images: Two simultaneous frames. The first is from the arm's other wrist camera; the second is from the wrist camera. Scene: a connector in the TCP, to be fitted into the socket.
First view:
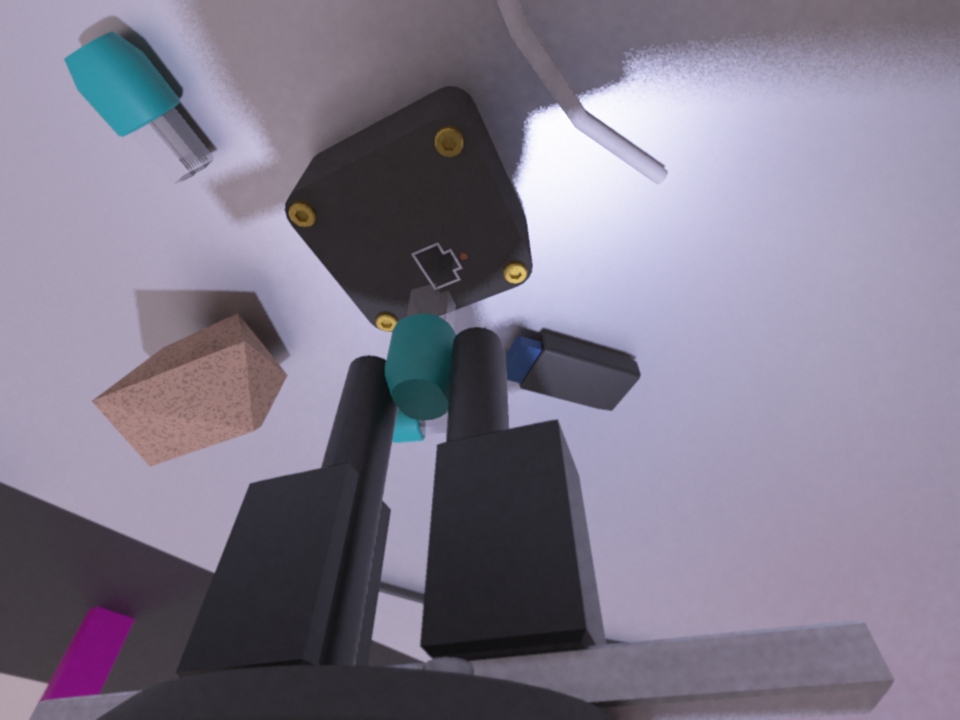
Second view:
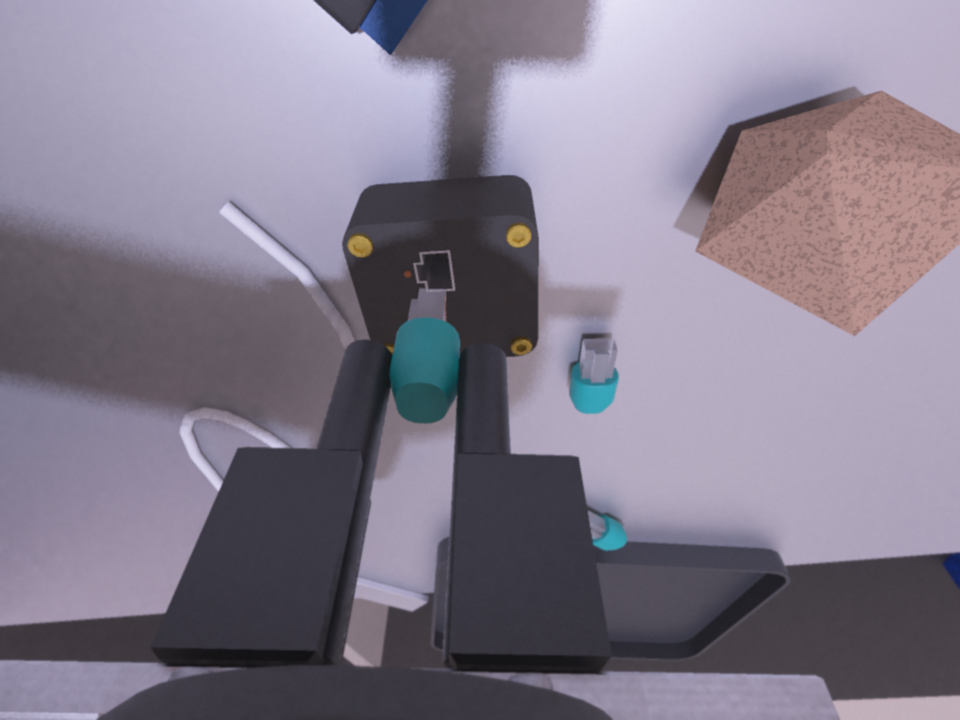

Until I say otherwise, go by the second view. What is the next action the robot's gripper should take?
Twist the connector 6° counterclockwise, as seen from its back end. Then guide it straight in.
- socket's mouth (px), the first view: [436, 267]
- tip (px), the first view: [432, 303]
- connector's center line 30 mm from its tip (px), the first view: [421, 388]
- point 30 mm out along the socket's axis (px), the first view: [427, 337]
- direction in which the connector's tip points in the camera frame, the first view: [0.01, -0.69, 0.73]
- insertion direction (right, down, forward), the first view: [0.01, -0.69, 0.73]
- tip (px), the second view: [433, 306]
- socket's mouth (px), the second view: [437, 271]
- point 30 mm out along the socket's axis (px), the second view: [429, 342]
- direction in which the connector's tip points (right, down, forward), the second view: [0.01, -0.69, 0.73]
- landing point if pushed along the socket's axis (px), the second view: [437, 271]
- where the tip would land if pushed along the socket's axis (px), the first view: [436, 267]
